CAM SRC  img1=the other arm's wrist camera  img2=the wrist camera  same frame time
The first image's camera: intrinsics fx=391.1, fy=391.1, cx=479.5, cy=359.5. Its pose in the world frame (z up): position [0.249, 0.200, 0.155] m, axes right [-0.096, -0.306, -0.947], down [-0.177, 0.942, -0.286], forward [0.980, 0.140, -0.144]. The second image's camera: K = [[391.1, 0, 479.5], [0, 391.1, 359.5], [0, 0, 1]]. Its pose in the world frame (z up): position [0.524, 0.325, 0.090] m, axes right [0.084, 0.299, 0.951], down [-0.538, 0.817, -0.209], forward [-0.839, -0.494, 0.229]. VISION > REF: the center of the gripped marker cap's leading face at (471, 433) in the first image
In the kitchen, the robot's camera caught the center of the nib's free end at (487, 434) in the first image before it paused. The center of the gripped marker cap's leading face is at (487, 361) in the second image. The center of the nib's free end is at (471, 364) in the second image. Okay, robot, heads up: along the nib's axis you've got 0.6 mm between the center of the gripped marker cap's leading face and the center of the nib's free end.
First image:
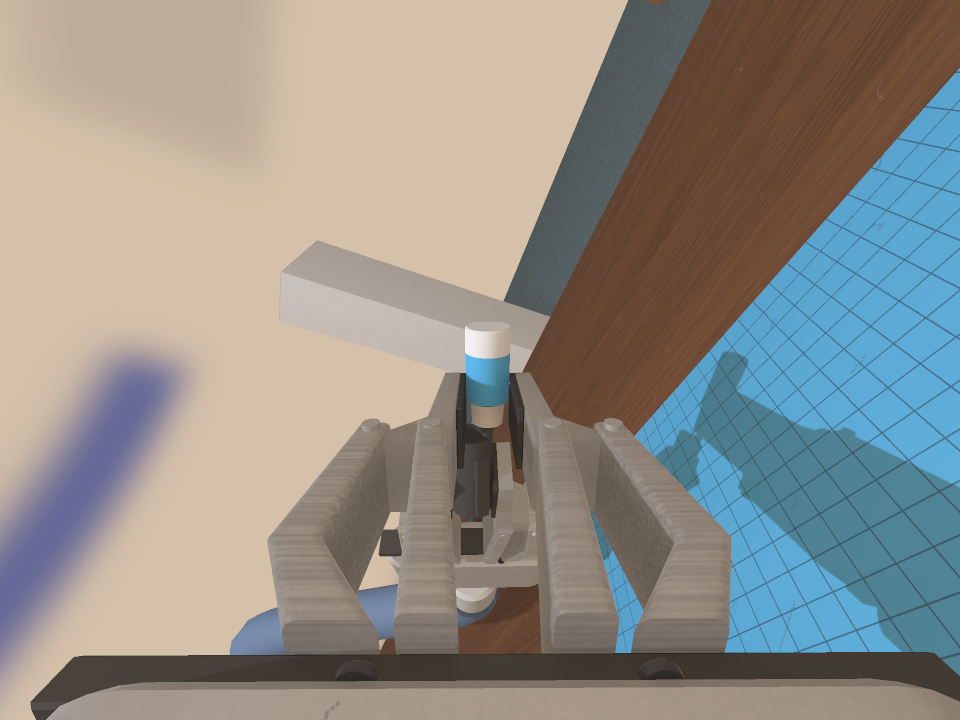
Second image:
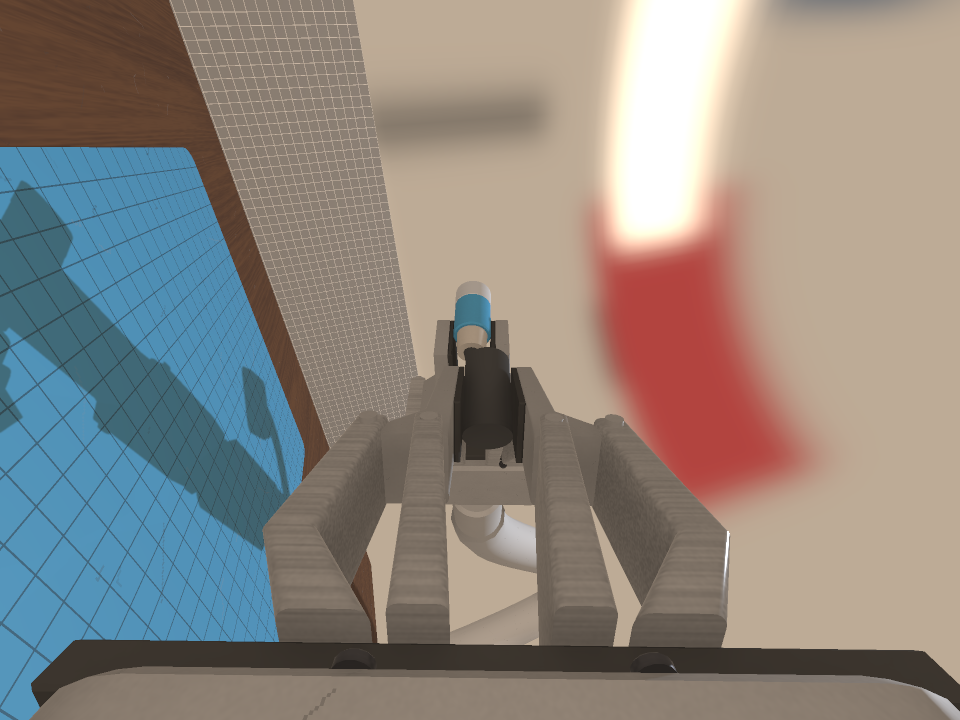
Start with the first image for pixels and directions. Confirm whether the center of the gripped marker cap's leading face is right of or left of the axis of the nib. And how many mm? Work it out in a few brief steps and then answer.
Leading end at (471, 433), nib at (487, 434)
Gap along the axis ≈ 0.6 mm
Pushed straight on, it lands at (471, 432)
Its miss has a component of 16.2 px left
Scale that way ≈ 2.55 px/mm
Offset = 16.2 / 2.55 = 6.4 mm
Answer: 6.4 mm left
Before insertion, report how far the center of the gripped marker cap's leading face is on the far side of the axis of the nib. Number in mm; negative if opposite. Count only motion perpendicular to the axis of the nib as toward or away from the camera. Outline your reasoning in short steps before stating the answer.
Leading end at (471, 433), nib at (487, 434)
Gap along the axis ≈ 0.6 mm
Pushed straight on, it lands at (471, 432)
Its miss has a component of 3.0 px farther from the camera
Scale that way ≈ 1.28 px/mm
Offset = 3.0 / 1.28 = 2.3 mm
Answer: 2.3
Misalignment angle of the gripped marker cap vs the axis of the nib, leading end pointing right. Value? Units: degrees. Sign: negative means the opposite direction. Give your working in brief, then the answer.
Leading end at (471, 433)
30 mm back along its center line: (471, 496)
If it were straight, that would be at (471, 496)
The difference has a component of 0.0 px right
At about 2.38 px/mm, that's 0.0 / 2.38 = 0.0 mm
Its back end leans asin(0.0 / 30) = 0° that way
Answer: 0
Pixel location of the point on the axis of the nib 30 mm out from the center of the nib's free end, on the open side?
(486, 499)
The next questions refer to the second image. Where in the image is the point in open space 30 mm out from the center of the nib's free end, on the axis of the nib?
(469, 429)
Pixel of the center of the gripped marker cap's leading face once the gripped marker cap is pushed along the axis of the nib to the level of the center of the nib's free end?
(487, 360)
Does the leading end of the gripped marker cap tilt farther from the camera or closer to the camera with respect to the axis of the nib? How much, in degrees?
0°
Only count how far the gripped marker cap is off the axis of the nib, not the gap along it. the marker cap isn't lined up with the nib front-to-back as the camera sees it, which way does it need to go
back, away from the camera
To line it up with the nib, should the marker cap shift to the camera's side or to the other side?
the other side
